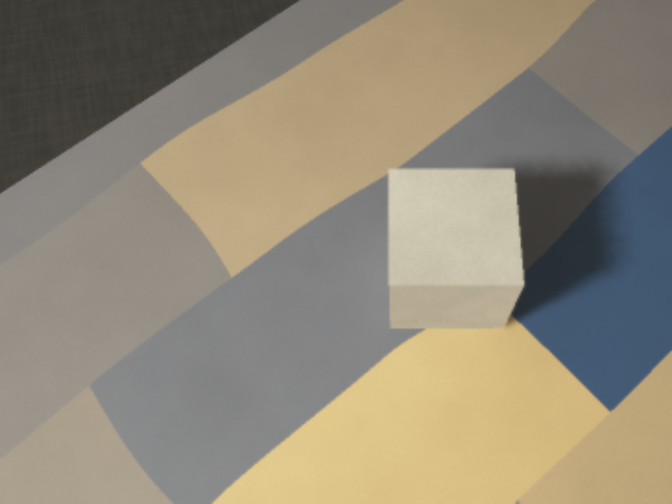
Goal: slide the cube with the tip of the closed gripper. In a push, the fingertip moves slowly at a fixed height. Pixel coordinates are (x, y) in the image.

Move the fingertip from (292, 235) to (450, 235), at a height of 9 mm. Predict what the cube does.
It slides, and turns clockwise by about 70° (seen from above).
